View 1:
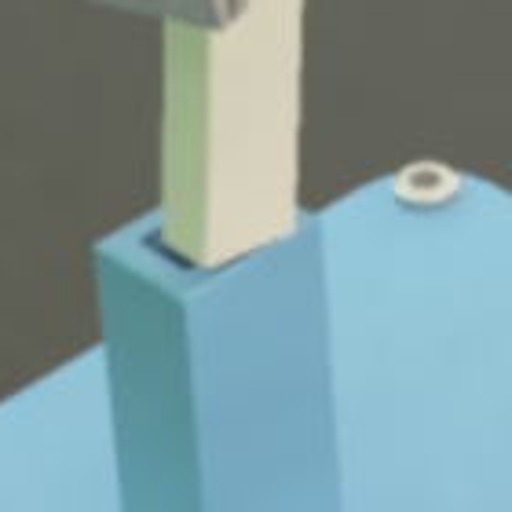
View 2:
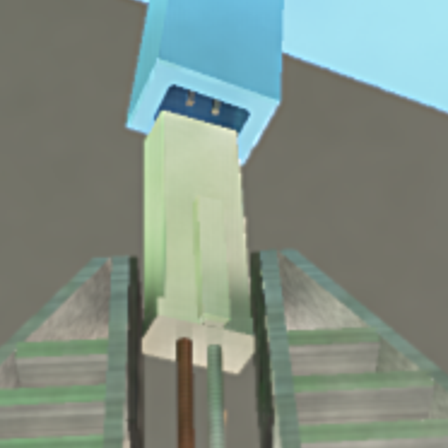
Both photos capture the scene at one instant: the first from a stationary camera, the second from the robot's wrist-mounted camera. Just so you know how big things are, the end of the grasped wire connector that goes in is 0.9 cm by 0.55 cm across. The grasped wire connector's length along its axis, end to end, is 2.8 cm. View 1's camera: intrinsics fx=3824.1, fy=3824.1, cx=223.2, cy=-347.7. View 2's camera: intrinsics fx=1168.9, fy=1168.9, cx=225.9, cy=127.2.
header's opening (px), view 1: (207, 229)
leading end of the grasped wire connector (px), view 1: (227, 237)
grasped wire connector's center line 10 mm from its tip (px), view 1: (230, 120)
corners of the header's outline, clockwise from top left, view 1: (134, 240), (227, 186), (279, 217), (187, 272)
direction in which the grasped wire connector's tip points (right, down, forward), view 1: [-0.02, 0.92, 0.38]
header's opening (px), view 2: (201, 116)
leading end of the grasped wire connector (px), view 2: (190, 136)
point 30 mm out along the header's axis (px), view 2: (176, 335)
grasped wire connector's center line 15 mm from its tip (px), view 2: (194, 240)
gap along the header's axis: 1 mm
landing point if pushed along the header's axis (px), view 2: (191, 132)
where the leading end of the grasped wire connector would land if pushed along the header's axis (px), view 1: (228, 244)
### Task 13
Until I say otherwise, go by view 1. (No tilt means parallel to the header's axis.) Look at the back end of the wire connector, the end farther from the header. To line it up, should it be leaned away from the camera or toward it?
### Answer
Toward it
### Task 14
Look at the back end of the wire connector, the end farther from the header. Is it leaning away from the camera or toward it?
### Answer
Away
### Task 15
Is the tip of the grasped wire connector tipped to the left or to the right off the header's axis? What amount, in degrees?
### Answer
5 deg left
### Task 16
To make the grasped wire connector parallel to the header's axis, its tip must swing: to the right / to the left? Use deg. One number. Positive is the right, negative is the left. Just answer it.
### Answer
5
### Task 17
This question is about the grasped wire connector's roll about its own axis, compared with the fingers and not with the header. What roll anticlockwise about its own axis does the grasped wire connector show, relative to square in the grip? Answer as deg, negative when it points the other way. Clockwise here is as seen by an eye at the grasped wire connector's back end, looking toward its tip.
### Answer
-24
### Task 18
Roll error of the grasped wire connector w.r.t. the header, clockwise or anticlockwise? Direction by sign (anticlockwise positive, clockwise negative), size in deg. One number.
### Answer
-2
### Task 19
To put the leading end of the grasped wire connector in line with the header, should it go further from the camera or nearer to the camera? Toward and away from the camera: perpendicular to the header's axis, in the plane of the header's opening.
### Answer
further
